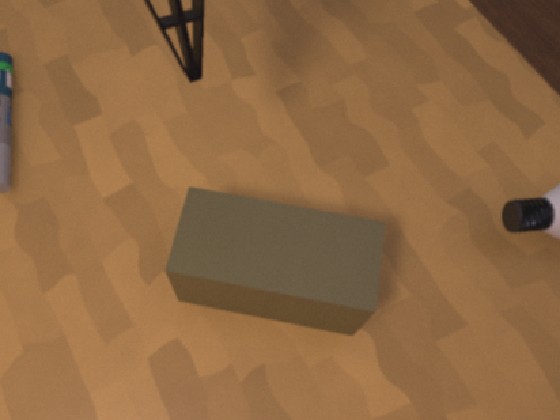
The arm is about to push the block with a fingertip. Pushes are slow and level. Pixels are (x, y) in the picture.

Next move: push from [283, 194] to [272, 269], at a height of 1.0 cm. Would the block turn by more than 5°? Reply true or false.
false

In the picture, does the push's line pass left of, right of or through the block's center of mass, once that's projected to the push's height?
Through it

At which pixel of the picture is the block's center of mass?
[274, 264]

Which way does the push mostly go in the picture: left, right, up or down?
down
